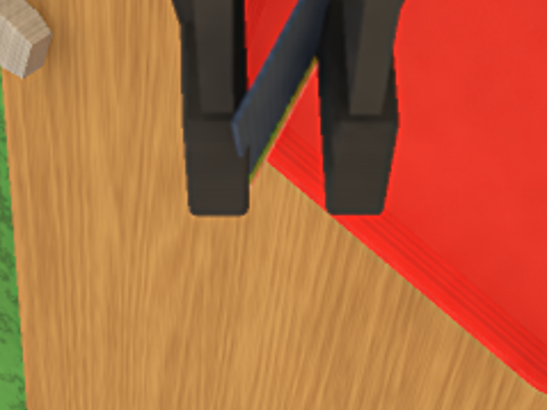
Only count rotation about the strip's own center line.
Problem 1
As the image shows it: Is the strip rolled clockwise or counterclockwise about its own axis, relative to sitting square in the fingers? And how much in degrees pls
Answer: Clockwise, 30°
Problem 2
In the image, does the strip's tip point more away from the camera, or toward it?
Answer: Away
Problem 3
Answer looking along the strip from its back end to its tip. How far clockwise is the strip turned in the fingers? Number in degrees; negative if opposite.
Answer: 30
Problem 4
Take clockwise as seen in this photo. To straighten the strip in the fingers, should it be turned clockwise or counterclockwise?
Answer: Counterclockwise
